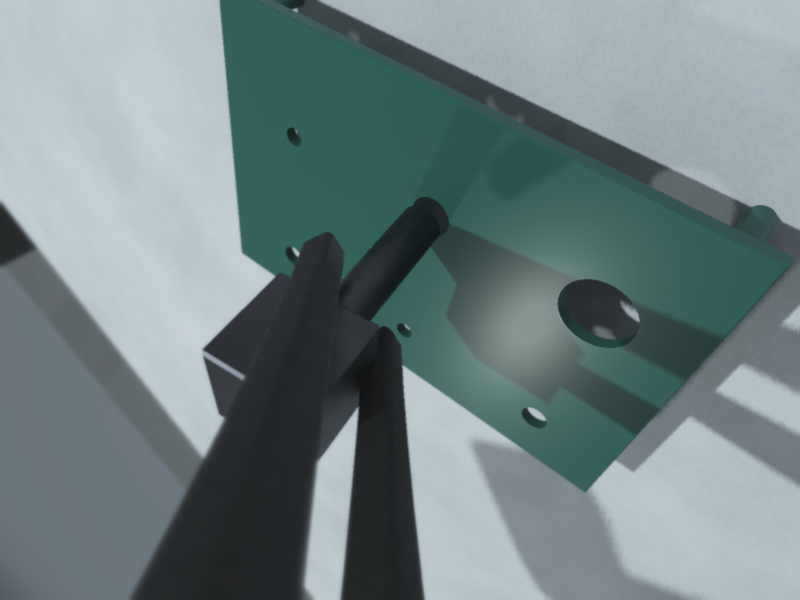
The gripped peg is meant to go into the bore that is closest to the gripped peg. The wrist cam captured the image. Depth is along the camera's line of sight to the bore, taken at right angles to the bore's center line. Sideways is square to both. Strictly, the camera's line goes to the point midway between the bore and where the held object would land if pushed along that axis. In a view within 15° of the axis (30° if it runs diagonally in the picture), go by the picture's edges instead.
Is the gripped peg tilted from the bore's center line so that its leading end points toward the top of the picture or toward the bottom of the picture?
Up

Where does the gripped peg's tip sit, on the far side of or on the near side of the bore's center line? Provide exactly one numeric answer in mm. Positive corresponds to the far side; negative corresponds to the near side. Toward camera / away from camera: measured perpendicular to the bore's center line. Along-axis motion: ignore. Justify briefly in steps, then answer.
Leading end at [422, 222], bore at [430, 216]
Gap along the axis ≈ 2.0 mm
Pushed straight in, it lands at [427, 217]
Its miss has a component of 2.6 px to the far side
Scale that way ≈ 3.29 px/mm
Offset = 2.6 / 3.29 = 0.8 mm
Answer: 0.8

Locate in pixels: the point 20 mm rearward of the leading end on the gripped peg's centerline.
[372, 281]

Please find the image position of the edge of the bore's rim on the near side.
[442, 206]

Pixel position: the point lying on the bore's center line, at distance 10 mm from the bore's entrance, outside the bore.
[402, 240]

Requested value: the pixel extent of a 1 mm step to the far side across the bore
3.3

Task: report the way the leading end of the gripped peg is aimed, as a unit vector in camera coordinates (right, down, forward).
[0.51, -0.64, 0.58]
